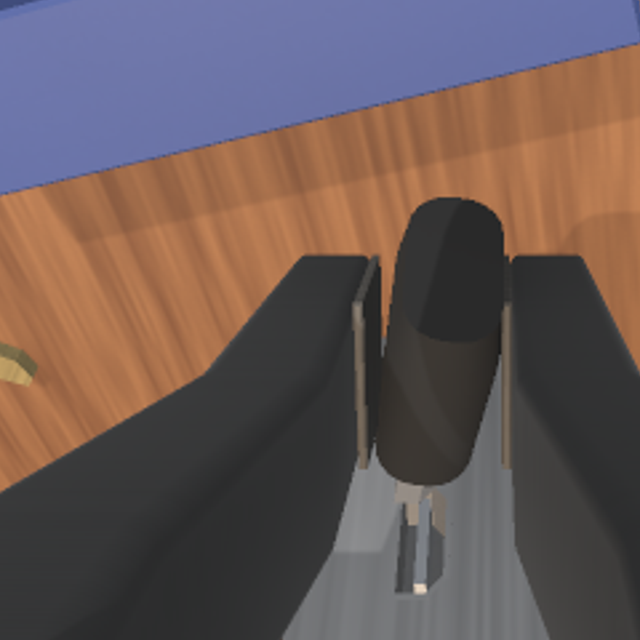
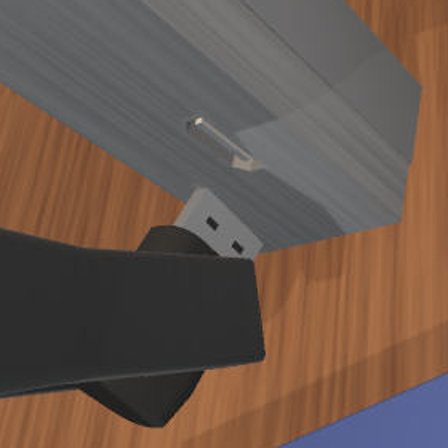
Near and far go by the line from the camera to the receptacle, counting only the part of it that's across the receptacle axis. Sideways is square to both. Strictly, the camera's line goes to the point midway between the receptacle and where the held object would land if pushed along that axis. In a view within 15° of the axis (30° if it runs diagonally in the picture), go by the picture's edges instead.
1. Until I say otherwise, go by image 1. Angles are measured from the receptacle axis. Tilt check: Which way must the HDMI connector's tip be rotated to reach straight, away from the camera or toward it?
The tip must be rotated 12.4° toward the camera.
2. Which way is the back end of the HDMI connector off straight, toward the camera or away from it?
Toward the camera, by 12.4°.
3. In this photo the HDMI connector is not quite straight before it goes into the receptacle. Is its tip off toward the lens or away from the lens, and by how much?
Away from the lens, 12.4°
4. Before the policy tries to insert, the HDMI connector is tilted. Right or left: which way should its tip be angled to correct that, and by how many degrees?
Right, 7.1 degrees
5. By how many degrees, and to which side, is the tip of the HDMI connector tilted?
7.1° to the left
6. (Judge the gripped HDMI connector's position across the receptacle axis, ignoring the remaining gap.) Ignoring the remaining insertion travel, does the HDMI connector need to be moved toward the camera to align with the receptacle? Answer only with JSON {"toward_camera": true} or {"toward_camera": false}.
{"toward_camera": true}
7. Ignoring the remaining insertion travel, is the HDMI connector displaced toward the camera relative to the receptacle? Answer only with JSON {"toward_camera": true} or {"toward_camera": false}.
{"toward_camera": false}
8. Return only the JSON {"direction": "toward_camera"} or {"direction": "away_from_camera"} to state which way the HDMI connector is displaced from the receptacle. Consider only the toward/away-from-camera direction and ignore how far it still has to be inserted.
{"direction": "away_from_camera"}
